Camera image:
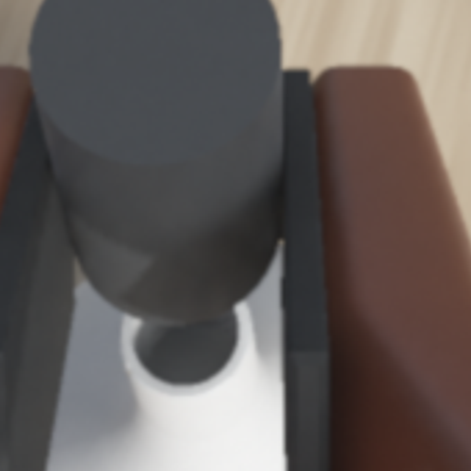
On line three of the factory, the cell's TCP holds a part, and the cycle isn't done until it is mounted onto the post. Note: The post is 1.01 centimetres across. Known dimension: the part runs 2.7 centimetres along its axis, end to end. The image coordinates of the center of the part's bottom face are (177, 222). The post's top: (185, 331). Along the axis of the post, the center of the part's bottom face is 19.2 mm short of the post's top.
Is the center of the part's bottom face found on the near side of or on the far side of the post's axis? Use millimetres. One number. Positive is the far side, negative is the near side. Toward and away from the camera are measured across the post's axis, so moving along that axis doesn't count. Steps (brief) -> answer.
Lower end at (177, 222), post at (185, 331)
Gap along the axis ≈ 19.2 mm
Pushed straight on, it lands at (197, 316)
Its miss has a component of 11.6 px to the far side
Scale that way ≈ 12.95 px/mm
Offset = 11.6 / 12.95 = 0.9 mm
Final answer: 0.9
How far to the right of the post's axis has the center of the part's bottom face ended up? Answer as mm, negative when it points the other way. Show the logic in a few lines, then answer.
Lower end at (177, 222), post at (185, 331)
Gap along the axis ≈ 19.2 mm
Pushed straight on, it lands at (197, 316)
Its miss has a component of 14.6 px right
Scale that way ≈ 13.22 px/mm
Offset = 14.6 / 13.22 = 1.1 mm
Final answer: 1.1
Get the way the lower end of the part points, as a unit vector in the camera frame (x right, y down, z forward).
[0.01, 0.58, 0.81]
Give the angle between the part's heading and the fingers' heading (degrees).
50
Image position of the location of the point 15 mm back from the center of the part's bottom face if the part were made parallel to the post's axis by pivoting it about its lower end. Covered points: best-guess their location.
(157, 130)
